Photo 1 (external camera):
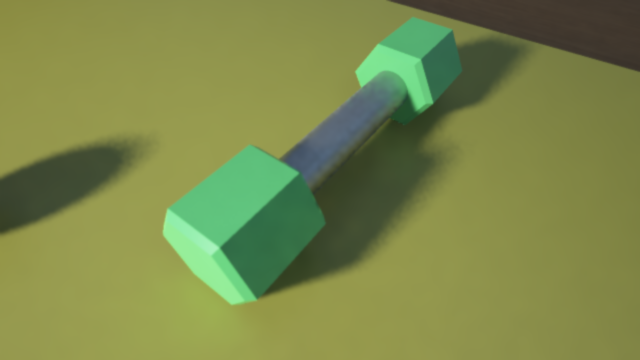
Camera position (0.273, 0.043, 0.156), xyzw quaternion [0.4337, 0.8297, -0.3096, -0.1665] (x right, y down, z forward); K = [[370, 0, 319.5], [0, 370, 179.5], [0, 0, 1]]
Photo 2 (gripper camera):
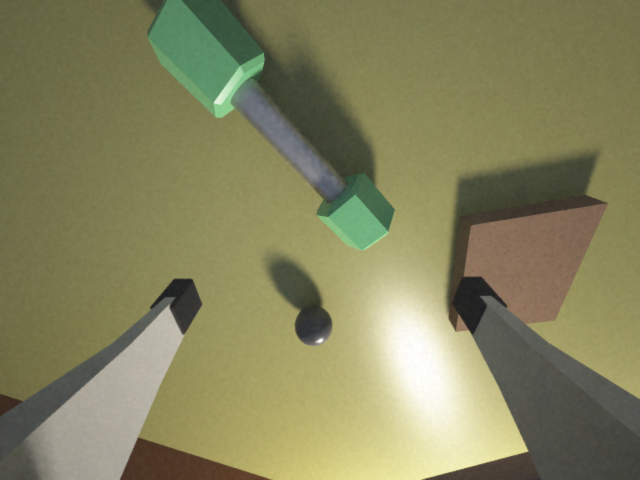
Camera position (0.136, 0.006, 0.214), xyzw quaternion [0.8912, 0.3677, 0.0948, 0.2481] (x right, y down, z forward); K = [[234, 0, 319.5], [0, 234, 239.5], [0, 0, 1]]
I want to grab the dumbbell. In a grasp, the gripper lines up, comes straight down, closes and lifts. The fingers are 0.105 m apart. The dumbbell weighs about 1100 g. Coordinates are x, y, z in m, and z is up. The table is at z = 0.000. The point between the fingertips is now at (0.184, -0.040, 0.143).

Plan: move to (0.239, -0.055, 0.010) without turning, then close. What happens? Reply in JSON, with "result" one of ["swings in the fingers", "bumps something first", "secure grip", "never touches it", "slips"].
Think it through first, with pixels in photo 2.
Open fingertips: (300, 236) and (405, 235)
Their height above the table: 0.010 m
Way in: clear.
The fingers overlap it by 0.035 m from their tips.
They meet a corner or a slope.
That's too steep for friction to hold.
Answer: {"result": "slips"}
